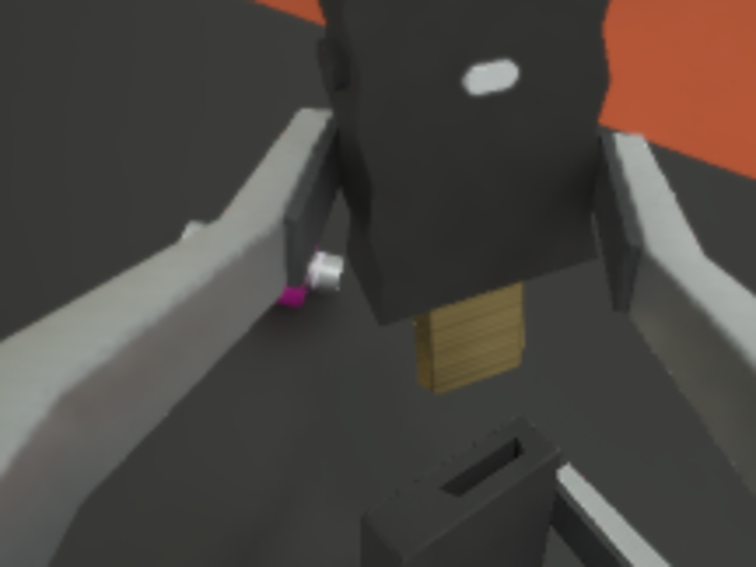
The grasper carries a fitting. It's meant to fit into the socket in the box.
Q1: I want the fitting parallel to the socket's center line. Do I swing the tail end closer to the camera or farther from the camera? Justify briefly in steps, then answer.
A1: Tip at (475, 373)
50 mm back along its center line: (465, 92)
If it were straight, that would be at (503, 79)
The difference has a component of 13.9 px closer to the camera
At about 2.97 px/mm, that's 13.9 / 2.97 = 4.7 mm
Its tail end leans asin(4.7 / 50) = 5° that way, so its tip points farther from the camera
Answer: Farther
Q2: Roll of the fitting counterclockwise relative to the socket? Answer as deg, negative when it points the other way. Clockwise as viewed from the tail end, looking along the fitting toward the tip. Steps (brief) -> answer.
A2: Across its tip, its midline runs from (426, 390) to (521, 357)
Matched to the socket, that would run from (434, 401) to (512, 347)
So it's rolled about 18° clockwise
Answer: -18
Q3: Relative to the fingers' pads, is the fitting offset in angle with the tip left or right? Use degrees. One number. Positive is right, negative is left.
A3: 5
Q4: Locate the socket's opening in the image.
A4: (486, 467)
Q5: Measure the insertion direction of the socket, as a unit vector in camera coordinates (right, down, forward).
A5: [-0.08, 0.90, 0.44]
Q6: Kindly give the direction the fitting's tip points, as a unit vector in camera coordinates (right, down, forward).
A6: [0.01, 0.86, 0.52]
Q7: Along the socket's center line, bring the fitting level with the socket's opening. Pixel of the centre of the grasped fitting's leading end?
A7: (465, 470)
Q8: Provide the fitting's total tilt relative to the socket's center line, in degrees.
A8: 7
